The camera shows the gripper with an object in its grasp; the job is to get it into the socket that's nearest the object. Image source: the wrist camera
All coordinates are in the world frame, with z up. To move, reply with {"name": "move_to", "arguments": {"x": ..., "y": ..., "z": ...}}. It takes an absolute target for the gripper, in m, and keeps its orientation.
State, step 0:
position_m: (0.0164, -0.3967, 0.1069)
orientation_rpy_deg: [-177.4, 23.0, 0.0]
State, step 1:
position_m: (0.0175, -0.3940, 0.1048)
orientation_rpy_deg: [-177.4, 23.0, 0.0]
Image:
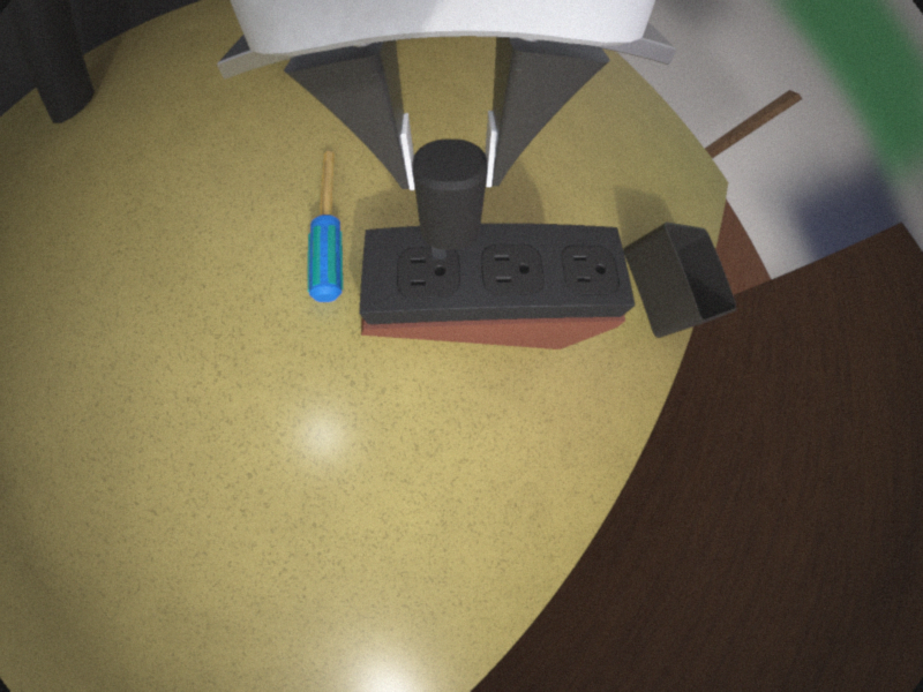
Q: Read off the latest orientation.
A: [-177.4, 23.0, 0.0]
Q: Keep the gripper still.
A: {"name": "move_to", "arguments": {"x": 0.0175, "y": -0.3940, "z": 0.1048}}
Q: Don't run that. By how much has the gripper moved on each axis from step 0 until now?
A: (0.0011, 0.0027, -0.0021)
